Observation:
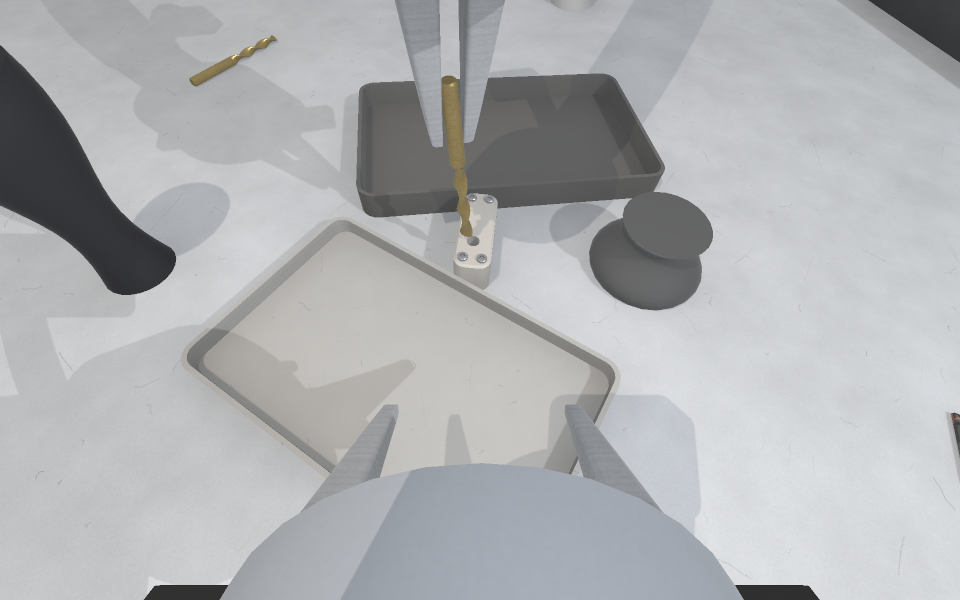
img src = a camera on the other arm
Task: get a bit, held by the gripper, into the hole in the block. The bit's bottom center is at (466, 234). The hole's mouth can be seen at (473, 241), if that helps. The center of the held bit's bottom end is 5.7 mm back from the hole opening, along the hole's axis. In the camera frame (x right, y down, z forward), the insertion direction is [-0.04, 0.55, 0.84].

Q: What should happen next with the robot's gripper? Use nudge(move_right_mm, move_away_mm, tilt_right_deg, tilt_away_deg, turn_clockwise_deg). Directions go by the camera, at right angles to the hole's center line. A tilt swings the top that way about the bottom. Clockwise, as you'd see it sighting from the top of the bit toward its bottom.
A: nudge(3.7, 0.2, 5, 2, 0)

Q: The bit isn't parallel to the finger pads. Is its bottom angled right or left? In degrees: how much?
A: Right, 5 degrees

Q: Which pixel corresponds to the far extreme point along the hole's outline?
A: (473, 236)

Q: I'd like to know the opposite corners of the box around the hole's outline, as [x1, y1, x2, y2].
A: [466, 236, 479, 246]

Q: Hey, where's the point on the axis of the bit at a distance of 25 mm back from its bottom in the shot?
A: (462, 201)

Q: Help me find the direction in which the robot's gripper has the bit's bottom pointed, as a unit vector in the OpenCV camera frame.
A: [0.05, 0.52, 0.85]

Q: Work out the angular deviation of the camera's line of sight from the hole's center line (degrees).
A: 40 degrees

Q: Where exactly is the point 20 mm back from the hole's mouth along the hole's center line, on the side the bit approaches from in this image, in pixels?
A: (474, 215)

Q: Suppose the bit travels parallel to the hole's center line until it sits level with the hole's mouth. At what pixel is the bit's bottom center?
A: (466, 241)
